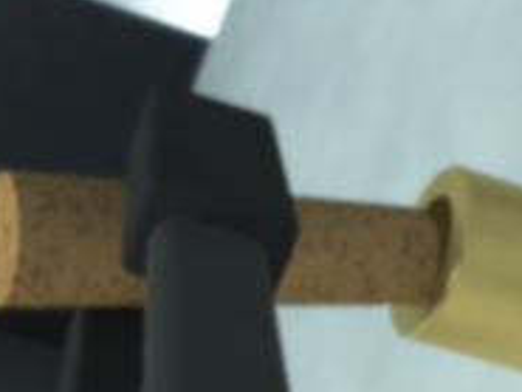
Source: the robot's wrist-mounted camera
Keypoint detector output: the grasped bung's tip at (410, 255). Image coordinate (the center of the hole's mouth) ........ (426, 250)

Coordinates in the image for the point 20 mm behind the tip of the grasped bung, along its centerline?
(231, 248)
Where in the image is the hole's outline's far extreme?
(407, 244)
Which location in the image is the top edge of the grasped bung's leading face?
(416, 207)
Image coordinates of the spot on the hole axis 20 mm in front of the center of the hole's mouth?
(241, 193)
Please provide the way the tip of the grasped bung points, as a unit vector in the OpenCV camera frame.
[0.92, 0.04, 0.38]
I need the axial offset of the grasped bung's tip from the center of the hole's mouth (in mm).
1.7
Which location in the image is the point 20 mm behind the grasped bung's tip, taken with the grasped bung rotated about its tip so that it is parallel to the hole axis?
(224, 198)
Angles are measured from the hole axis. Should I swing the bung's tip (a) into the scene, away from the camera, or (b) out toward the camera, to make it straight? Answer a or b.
b
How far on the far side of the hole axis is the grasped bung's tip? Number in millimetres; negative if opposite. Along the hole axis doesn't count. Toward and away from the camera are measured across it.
-1.1
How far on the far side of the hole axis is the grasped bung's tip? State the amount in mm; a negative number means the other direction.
-1.1
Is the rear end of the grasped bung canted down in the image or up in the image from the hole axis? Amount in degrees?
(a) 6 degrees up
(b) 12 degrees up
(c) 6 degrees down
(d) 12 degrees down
d
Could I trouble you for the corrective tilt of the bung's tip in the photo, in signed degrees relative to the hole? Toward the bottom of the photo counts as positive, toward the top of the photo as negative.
+12°
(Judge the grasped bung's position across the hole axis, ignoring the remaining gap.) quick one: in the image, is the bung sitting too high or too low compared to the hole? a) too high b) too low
b
